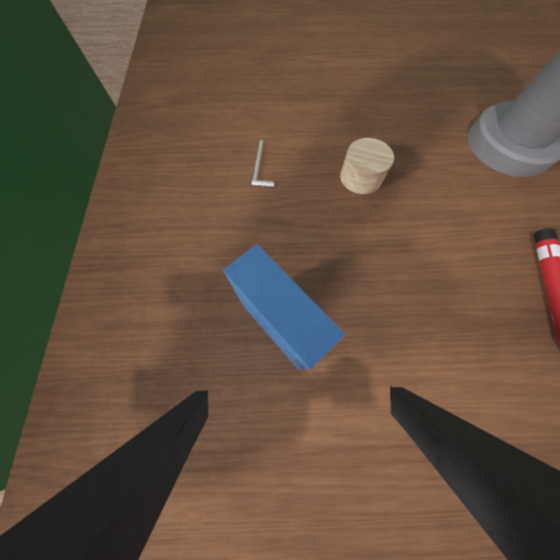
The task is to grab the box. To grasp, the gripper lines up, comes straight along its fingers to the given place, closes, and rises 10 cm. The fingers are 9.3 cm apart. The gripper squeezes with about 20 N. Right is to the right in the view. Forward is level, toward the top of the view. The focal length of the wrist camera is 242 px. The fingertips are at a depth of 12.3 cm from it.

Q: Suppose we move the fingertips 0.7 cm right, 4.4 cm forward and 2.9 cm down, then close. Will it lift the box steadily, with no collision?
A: Yes.

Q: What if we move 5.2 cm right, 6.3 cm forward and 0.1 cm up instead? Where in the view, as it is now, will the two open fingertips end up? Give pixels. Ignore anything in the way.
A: [306, 286] and [461, 283]

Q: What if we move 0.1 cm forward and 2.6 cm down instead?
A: [220, 396] and [372, 393]

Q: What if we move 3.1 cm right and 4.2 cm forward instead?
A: [269, 320] and [431, 318]

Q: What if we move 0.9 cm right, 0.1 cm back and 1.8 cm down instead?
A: [232, 400] and [392, 397]

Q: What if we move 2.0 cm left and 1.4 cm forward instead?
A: [174, 373] and [349, 370]

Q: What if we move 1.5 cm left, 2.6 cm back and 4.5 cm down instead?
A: [200, 439] and [344, 436]

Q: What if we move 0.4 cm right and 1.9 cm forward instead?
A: [219, 363] and [392, 360]

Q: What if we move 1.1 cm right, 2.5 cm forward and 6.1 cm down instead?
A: [247, 357] and [365, 355]
